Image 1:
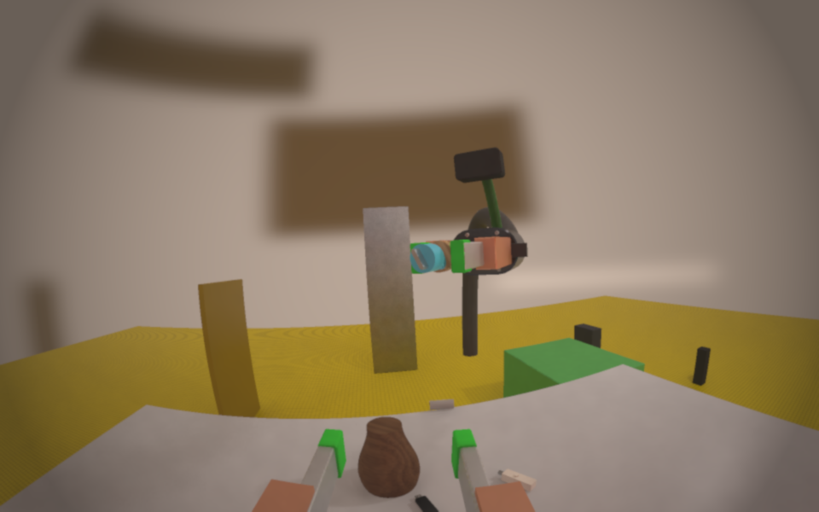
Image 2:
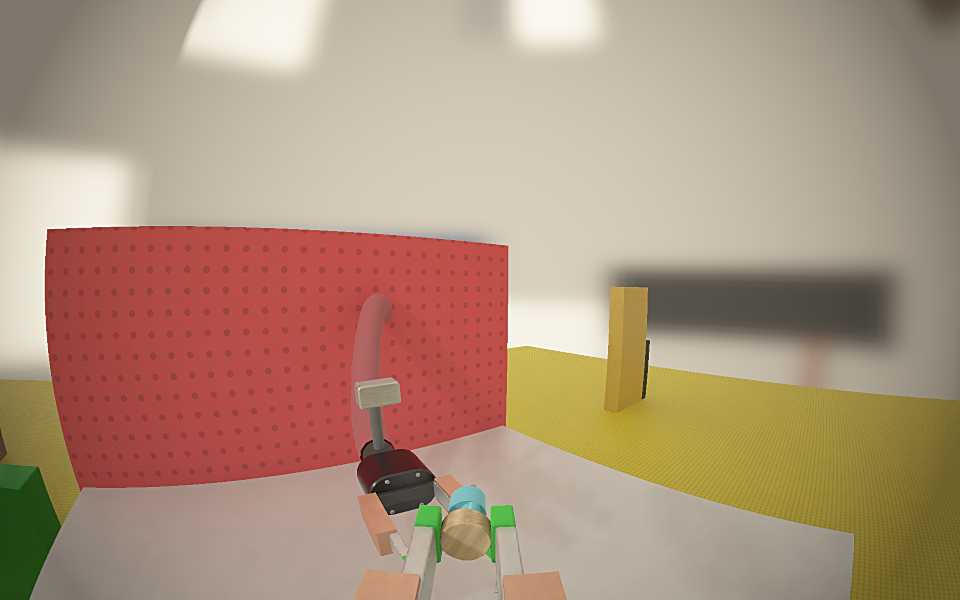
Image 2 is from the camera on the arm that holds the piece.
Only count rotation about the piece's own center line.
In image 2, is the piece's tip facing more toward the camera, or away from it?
Away
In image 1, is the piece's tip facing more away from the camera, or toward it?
Toward
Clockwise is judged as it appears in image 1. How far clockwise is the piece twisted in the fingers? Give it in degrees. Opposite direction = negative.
-28
